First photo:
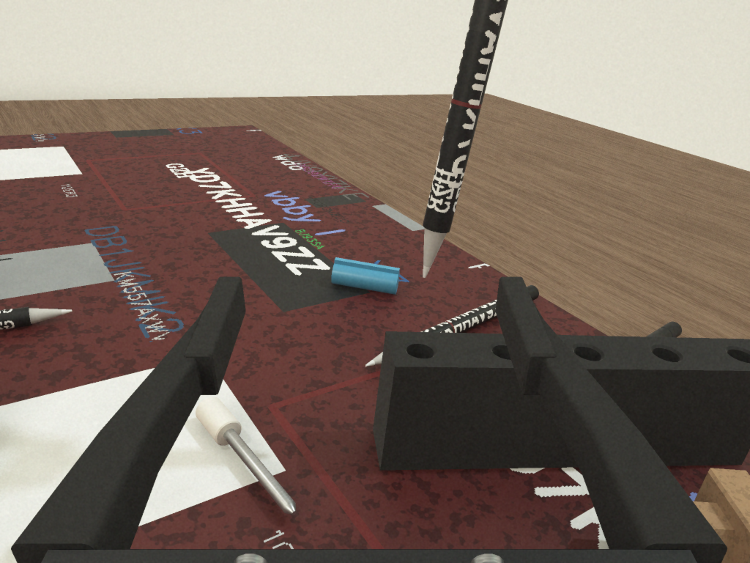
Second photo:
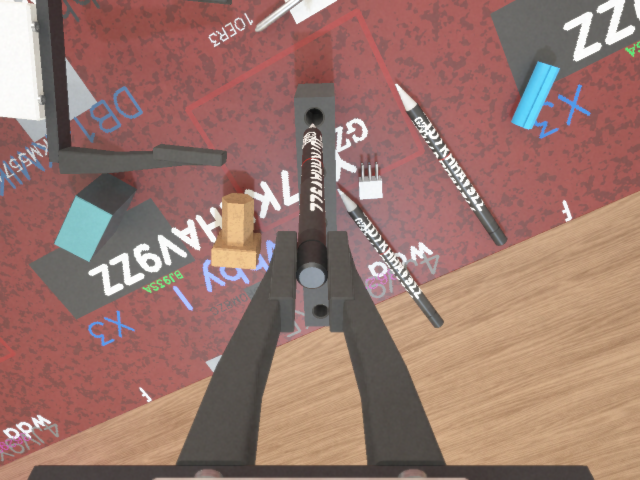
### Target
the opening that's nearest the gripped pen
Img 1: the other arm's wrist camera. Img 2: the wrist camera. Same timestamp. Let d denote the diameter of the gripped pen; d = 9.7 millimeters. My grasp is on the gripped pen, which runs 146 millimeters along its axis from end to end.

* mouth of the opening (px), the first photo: (420, 349)
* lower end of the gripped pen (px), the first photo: (424, 277)
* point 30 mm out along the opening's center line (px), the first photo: (432, 279)
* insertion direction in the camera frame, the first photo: [-0.10, 0.88, 0.46]
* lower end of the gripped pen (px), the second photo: (312, 124)
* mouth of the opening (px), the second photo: (314, 117)
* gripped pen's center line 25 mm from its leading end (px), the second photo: (312, 140)
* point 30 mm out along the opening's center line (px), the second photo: (312, 129)
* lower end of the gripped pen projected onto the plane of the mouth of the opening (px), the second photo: (314, 112)
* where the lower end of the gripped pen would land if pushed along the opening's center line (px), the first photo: (413, 349)
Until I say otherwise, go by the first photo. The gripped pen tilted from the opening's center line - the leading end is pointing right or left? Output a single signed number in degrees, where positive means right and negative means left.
-4
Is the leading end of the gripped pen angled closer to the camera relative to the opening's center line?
yes
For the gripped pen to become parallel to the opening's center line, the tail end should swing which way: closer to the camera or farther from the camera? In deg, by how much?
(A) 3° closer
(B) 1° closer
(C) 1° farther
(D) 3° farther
A
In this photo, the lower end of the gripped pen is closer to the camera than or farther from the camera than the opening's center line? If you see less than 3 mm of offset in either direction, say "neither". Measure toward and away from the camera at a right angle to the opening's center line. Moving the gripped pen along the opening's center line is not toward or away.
neither
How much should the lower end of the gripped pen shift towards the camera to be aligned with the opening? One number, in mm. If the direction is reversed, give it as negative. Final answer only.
-0.8
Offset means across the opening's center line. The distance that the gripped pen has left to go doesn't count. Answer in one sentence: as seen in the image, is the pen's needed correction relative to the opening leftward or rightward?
Its needed correction is rightward.
